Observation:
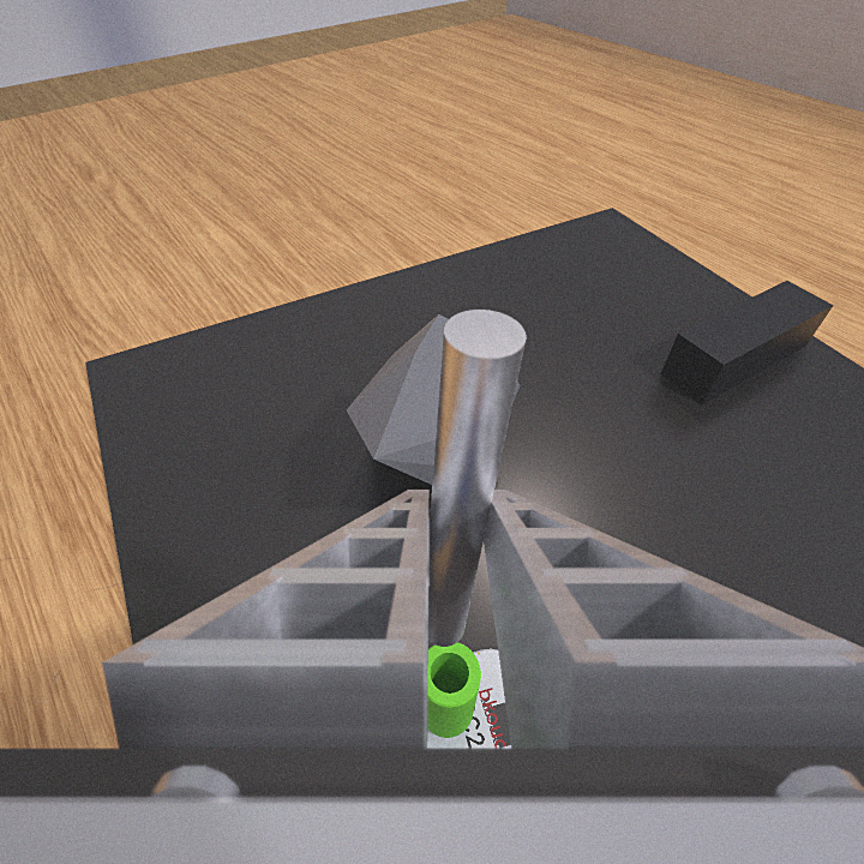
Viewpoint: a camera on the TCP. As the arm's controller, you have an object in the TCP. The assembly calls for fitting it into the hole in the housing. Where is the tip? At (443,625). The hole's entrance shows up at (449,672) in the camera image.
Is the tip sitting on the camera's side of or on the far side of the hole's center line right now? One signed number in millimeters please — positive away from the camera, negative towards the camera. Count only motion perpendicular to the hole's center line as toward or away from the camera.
0.1
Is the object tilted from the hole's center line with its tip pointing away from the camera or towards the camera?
Towards
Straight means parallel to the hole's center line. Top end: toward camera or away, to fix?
toward
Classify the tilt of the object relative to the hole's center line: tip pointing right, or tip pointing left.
Left
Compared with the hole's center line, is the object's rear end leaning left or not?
No
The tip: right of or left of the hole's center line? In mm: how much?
Left, 2.1 mm
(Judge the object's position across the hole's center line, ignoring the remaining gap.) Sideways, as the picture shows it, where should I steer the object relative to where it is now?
Further right
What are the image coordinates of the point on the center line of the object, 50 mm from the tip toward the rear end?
(464,475)
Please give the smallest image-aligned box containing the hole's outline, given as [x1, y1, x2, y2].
[430, 652, 469, 693]
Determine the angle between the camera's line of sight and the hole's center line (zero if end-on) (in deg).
17°
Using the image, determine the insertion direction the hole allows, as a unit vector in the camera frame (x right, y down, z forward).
[0.00, 0.65, 0.76]
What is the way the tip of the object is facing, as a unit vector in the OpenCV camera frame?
[-0.05, 0.69, 0.72]
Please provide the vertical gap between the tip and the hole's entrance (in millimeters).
30.7 mm
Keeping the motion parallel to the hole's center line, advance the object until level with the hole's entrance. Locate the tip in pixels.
(441,671)
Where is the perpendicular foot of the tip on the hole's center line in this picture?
(453,626)
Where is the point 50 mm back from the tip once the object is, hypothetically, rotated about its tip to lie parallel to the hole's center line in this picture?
(449,489)
